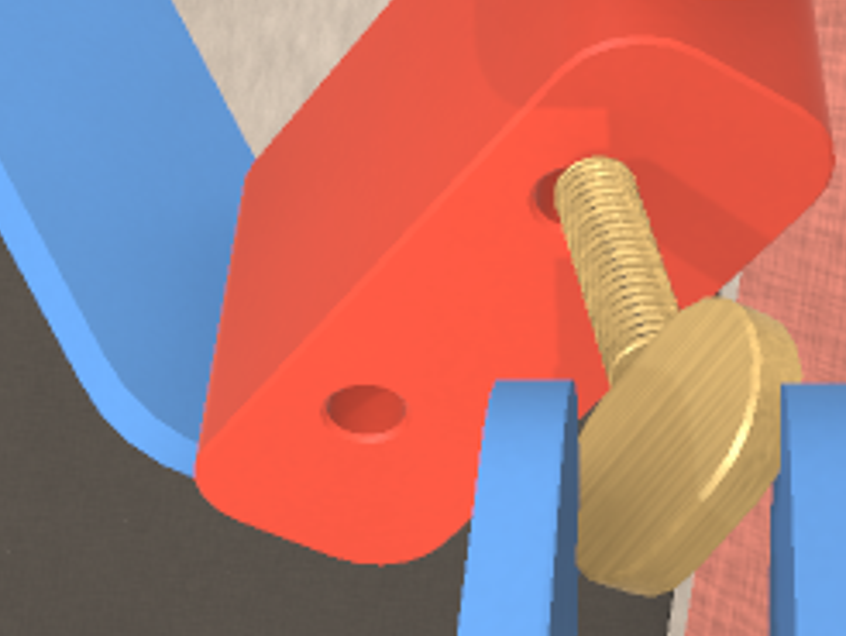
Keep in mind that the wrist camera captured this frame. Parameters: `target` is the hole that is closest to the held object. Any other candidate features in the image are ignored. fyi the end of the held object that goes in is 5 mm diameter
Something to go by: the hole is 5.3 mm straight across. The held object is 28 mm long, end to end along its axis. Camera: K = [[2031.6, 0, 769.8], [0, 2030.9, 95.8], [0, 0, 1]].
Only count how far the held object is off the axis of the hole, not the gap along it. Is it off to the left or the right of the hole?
right
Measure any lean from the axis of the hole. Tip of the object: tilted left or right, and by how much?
Left by 10.8°
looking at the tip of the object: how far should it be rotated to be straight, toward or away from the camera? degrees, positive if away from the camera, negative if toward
-5.3°
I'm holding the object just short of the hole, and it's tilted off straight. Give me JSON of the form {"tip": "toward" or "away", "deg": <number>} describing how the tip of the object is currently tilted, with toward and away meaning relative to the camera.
{"tip": "away", "deg": 5.3}
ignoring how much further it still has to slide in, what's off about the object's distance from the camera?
it's too close
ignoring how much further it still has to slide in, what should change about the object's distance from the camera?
make it farther
